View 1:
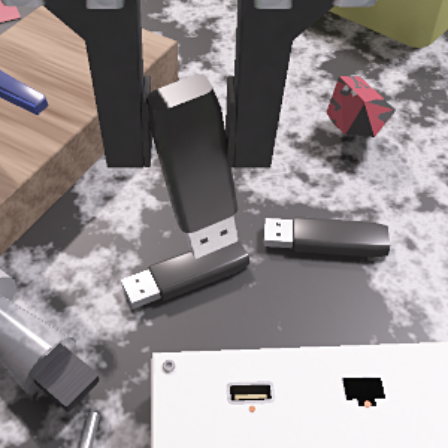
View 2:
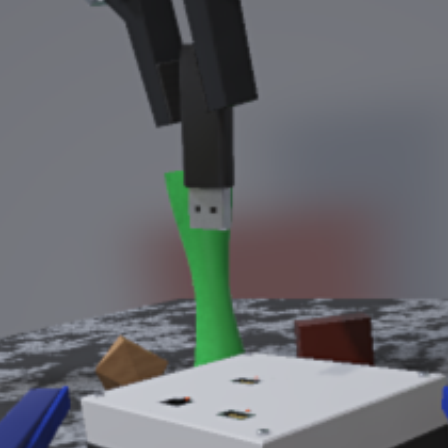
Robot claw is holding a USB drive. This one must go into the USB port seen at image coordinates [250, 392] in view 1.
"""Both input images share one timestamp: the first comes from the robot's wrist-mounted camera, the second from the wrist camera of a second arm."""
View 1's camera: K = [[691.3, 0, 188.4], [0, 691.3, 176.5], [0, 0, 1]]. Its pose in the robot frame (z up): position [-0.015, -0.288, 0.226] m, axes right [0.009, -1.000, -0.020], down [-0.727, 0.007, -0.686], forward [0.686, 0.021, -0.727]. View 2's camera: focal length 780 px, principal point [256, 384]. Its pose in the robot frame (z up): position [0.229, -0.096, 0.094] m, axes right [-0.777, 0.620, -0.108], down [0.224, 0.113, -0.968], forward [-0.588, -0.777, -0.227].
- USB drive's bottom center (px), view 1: [213, 244]
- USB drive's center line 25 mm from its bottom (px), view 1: [198, 178]
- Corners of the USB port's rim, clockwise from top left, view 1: [229, 385], [269, 384], [271, 399], [230, 401]
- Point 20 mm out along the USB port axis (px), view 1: [253, 360]
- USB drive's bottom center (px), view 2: [210, 228]
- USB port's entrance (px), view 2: [235, 414]
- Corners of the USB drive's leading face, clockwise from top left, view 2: [189, 228], [197, 226], [231, 228], [223, 230]
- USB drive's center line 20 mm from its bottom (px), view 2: [208, 158]
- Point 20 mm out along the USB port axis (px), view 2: [228, 356]
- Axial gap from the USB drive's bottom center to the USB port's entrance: 62.4 mm
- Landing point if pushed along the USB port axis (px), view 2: [234, 427]
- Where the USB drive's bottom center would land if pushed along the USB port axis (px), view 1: [212, 364]

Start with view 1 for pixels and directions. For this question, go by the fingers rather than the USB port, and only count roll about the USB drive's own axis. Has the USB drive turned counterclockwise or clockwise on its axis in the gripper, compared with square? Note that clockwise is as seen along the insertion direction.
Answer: Counterclockwise

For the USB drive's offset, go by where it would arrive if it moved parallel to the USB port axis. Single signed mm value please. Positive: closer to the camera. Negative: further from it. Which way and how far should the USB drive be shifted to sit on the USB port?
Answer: 8.5

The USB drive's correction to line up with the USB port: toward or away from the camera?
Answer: Toward

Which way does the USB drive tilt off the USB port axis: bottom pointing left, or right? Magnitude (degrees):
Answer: 8 deg right

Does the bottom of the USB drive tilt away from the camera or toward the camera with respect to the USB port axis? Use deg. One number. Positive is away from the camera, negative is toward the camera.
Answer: 1

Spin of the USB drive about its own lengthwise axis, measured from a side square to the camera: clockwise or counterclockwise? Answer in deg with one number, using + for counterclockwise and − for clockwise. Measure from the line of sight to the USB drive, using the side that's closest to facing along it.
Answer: 13

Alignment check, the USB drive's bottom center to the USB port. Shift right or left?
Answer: Right

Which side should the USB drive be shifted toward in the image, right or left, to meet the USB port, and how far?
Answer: Right, 12.4 mm

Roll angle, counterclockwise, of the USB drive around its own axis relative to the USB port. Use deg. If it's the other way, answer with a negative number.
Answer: 20

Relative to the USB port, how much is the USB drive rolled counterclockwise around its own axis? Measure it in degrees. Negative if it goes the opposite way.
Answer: 20

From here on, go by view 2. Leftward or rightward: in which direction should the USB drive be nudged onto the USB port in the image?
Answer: Rightward

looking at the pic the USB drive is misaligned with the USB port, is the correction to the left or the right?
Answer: to the right
